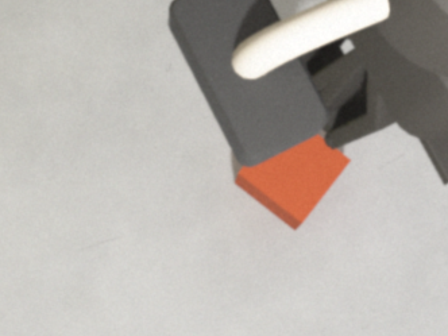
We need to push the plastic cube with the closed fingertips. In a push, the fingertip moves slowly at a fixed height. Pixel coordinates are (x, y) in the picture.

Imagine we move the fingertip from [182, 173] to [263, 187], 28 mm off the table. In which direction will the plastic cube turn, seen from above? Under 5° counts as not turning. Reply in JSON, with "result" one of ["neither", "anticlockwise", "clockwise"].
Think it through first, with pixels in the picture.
In the picture, it goes mostly right.
The center of mass is at [291, 172].
The push's line passes below the center of mass.
Pushing right, below the center of mass, turns it counterclockwise.
Answer: {"result": "anticlockwise"}
